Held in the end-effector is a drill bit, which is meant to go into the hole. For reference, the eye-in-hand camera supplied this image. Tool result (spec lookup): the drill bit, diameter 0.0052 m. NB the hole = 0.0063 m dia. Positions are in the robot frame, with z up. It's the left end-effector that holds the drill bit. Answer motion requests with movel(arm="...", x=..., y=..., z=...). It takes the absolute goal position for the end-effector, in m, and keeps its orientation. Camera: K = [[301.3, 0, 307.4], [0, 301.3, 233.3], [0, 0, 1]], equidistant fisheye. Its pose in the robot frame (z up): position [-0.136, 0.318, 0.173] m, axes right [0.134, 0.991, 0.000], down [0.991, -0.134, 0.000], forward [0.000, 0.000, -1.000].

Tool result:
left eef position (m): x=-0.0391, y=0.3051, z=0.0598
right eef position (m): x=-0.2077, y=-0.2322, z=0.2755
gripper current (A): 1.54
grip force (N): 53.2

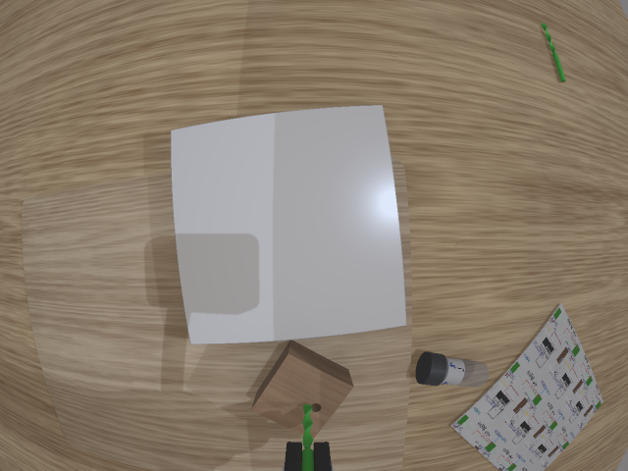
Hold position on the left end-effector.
movel(arm="left", x=-0.0391, y=0.3051, z=0.0598)
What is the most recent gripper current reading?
1.54 A
